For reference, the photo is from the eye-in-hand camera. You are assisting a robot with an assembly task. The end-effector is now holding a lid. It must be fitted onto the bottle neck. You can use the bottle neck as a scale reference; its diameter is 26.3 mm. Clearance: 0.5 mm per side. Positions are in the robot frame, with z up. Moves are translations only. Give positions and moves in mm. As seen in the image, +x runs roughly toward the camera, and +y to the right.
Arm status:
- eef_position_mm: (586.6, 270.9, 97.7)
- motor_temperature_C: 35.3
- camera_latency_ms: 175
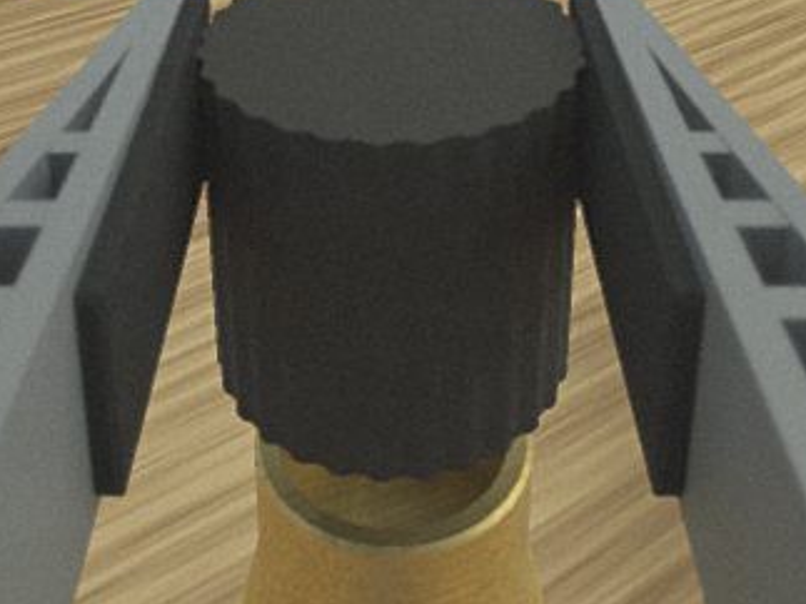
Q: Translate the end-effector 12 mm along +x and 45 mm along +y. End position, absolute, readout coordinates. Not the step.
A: (598.6, 315.9, 97.7)

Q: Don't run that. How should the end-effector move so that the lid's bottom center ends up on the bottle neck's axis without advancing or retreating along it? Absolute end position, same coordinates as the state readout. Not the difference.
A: (586.8, 271.0, 97.7)
